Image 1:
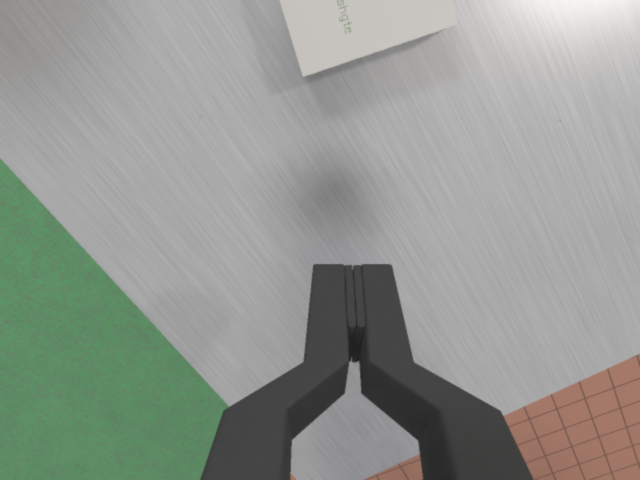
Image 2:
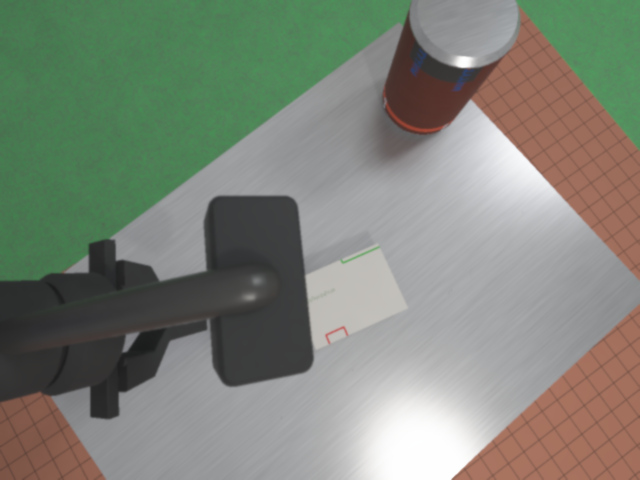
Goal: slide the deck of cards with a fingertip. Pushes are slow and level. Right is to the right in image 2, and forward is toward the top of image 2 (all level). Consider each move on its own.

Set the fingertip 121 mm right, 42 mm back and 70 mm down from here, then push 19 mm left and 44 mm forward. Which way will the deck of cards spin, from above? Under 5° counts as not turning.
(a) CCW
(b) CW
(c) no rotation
b

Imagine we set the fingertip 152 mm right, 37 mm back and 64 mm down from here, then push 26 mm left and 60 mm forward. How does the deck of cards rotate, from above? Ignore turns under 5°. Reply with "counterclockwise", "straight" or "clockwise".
counterclockwise

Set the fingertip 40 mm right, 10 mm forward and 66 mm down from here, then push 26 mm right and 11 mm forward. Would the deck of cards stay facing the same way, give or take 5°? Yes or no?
No

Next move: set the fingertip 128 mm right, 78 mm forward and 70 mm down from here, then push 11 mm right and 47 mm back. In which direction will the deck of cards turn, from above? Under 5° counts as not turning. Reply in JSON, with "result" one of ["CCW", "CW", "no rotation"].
{"result": "CW"}

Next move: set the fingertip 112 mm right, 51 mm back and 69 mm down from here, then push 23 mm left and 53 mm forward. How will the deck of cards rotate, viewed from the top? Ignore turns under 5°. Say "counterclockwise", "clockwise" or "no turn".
clockwise
